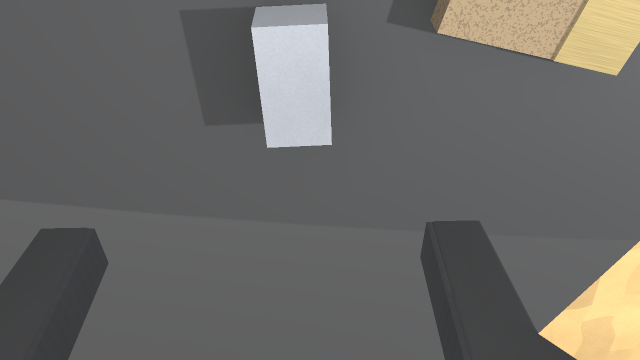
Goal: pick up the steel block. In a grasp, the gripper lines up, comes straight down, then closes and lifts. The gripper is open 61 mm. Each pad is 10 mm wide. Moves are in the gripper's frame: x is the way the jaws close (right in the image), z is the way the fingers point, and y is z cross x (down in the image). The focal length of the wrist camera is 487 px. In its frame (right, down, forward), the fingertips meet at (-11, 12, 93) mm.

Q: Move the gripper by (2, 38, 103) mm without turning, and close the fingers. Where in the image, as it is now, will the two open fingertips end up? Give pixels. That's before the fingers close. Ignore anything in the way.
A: (218, 125) and (369, 123)

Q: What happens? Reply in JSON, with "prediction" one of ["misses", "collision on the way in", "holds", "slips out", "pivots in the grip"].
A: {"prediction": "holds"}

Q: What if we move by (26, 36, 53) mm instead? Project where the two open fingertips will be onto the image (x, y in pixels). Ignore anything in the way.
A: (269, 201) and (458, 197)

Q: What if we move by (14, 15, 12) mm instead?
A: (199, 254) and (465, 249)

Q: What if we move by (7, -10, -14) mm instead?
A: (102, 268) and (495, 261)

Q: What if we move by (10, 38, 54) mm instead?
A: (220, 205) and (407, 202)
